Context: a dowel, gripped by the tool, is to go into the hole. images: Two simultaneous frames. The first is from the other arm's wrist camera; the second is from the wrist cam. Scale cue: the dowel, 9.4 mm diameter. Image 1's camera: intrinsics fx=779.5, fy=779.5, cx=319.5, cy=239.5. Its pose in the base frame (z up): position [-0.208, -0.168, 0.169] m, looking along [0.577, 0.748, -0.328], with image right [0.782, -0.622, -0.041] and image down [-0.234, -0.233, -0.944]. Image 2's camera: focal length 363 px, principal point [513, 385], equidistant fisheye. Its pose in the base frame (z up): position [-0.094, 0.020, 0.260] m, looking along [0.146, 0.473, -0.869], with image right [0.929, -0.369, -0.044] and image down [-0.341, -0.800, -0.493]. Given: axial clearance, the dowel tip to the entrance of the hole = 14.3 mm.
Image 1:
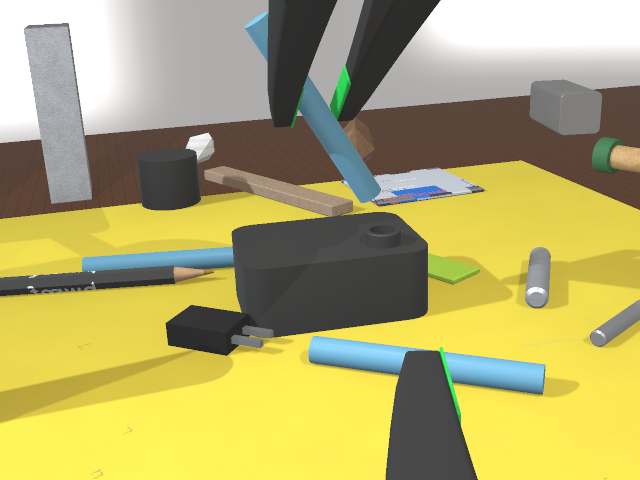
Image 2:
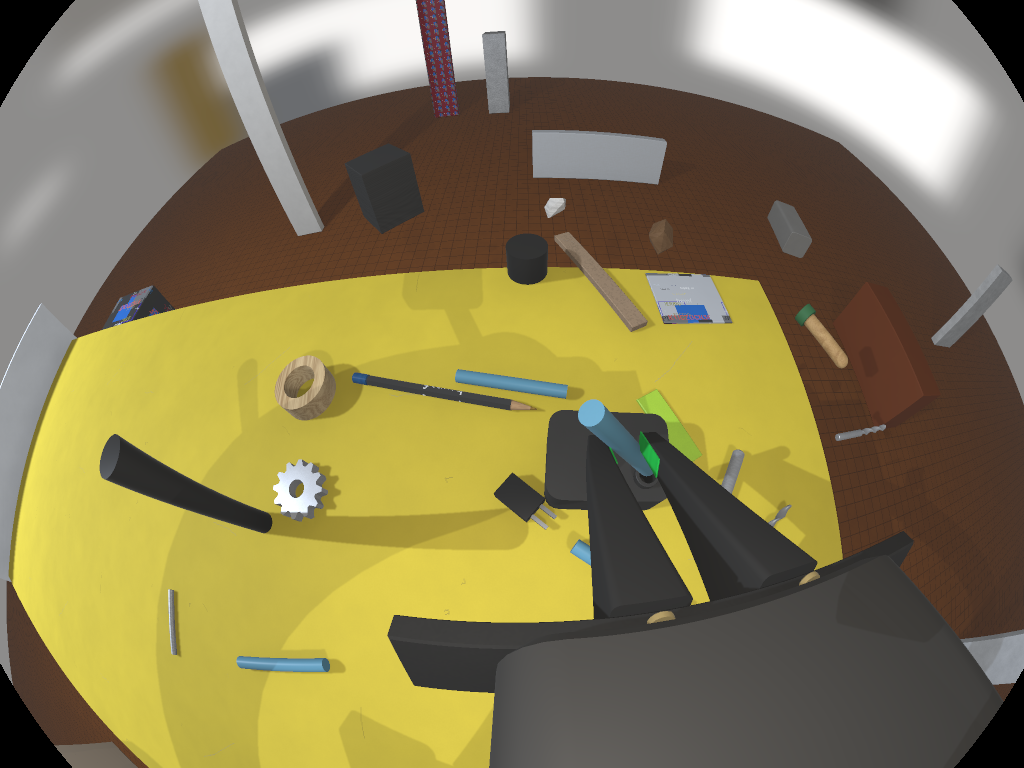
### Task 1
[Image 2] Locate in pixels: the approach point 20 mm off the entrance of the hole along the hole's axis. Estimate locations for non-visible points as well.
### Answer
[659, 463]
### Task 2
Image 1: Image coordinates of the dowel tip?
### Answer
[370, 194]
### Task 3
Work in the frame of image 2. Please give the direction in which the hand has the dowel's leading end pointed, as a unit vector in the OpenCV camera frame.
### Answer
[0.55, 0.42, 0.72]
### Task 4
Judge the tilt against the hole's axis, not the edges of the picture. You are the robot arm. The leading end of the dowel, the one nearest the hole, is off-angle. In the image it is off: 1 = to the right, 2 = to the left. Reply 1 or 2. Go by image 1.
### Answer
1
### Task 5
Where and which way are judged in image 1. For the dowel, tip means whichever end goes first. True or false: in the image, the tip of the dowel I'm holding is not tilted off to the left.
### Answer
True
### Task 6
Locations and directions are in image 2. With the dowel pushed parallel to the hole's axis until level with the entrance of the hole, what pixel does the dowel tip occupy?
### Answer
[639, 474]
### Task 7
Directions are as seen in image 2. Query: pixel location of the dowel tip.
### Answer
[647, 467]
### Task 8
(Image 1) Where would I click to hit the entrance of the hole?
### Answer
[382, 229]
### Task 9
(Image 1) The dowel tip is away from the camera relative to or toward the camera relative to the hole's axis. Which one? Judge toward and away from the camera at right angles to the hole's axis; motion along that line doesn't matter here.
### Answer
Toward
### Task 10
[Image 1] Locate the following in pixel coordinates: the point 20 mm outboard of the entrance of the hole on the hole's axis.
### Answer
[381, 178]
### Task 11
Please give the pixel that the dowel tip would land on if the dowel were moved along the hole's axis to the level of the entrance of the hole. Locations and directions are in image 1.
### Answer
[371, 231]
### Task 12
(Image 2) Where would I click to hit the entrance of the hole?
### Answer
[648, 474]
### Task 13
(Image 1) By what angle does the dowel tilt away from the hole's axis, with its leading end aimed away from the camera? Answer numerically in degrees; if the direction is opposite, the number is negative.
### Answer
11
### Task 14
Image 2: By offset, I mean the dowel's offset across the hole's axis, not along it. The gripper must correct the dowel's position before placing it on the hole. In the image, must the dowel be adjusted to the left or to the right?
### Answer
To the right
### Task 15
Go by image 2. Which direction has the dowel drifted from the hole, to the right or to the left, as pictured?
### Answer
It has drifted to the left.
